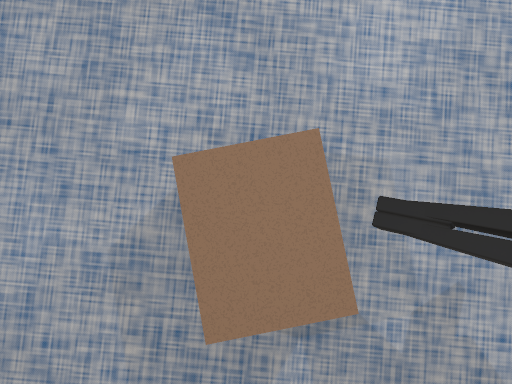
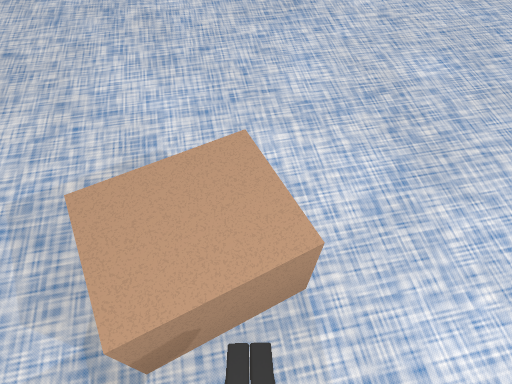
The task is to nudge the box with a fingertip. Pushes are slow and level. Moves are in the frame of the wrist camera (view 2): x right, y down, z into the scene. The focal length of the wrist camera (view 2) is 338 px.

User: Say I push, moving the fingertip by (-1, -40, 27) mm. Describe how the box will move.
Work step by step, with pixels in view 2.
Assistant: The push goes from (249, 358) to (247, 221).
In view 2, it goes mostly up.
The center of mass is at (197, 247). Projected to the push's height, it's at (192, 227).
The push's line passes right of the center of mass.
Pushing up, right of the center of mass, turns it counterclockwise.
Answer: It slides, and turns counterclockwise by about 25° (seen from above).

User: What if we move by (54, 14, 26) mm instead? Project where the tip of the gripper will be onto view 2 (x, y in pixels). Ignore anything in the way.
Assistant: (388, 362)

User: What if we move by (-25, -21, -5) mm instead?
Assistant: (165, 297)

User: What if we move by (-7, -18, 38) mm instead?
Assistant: (235, 271)
